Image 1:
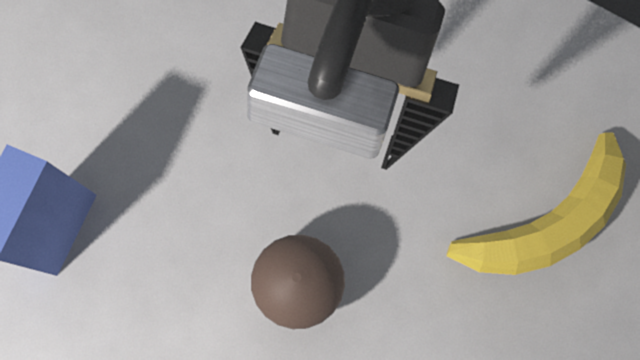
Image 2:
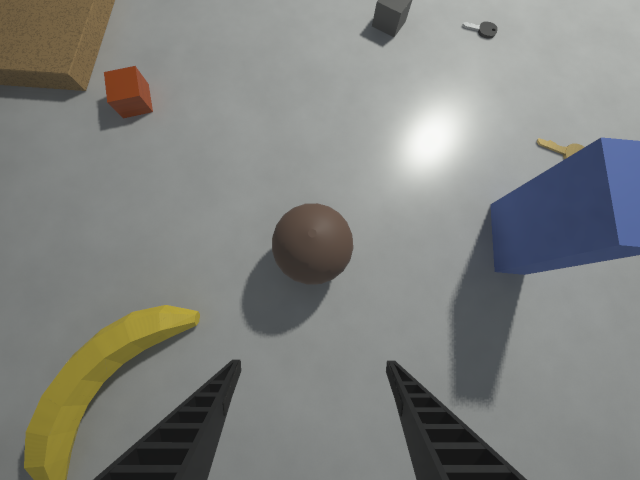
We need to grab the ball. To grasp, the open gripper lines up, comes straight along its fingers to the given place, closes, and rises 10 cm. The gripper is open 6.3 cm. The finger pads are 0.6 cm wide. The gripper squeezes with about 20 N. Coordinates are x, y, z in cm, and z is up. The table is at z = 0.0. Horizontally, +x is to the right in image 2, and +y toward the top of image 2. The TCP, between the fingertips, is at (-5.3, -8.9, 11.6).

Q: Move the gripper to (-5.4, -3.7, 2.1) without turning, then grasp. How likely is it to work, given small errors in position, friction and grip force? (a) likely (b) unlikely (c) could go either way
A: c
